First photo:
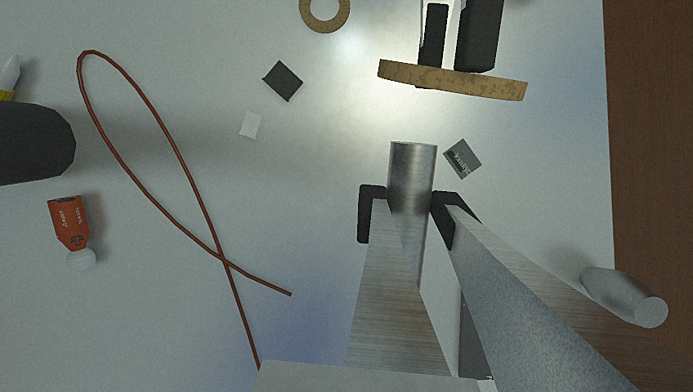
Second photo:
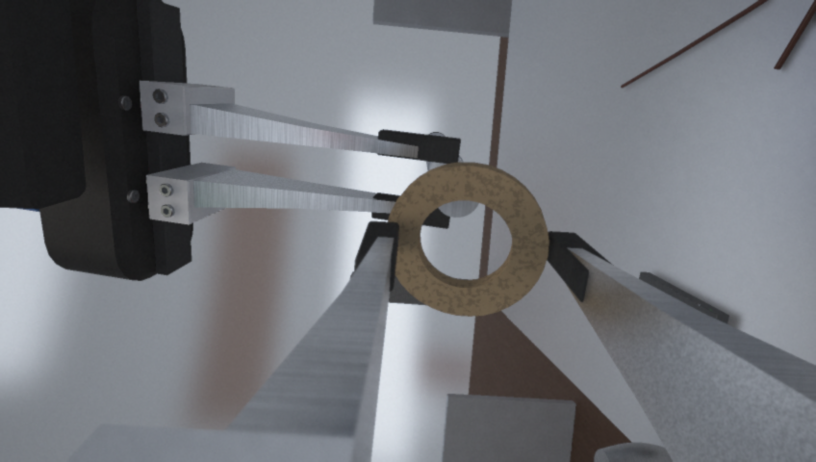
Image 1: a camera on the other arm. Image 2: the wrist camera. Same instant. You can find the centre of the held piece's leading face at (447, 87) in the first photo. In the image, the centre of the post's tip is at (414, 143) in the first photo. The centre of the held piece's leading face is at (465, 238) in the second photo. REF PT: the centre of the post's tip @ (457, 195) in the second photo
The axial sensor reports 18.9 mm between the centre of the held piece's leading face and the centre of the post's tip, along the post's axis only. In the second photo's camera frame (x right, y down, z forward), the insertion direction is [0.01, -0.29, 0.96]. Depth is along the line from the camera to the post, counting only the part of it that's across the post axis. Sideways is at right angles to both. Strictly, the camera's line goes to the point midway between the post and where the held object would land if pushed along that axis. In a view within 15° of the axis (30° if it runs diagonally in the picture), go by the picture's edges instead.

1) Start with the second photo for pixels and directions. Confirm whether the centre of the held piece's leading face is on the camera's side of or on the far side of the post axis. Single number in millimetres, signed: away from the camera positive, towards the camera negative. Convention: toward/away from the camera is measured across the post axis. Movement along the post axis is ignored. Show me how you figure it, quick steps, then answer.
The second photo: leading end at (465, 238), post at (457, 195)
The first photo: leading end at (447, 87), post at (414, 143)
Let g be the gap along the axis, d the offset away from the second photo's camera, and s the offset to the right in the second photo
s ≈ -2.8 mm
In the second photo it looks 12.8 mm out along the axis: 0.24 g + 0.97 d + 0.04 s = 12.8
In the first photo it looks 19.0 mm out along the axis: 1.0 g + 0.03 d + 0.03 s = 19.0
Solving: g = 18.8 mm, d = 8.7 mm
Answer: 8.7
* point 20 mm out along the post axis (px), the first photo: (421, 81)
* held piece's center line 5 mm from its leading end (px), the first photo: (450, 71)
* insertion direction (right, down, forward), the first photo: [-0.08, 0.98, 0.19]
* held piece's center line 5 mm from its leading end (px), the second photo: (464, 245)
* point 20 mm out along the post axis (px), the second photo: (464, 210)
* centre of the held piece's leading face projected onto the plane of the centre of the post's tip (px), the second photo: (459, 221)
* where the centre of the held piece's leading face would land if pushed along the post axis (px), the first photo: (439, 145)
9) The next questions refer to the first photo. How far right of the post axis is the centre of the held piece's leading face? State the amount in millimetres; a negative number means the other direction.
8.5
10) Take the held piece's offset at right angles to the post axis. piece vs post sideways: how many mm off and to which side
8.5 mm, right
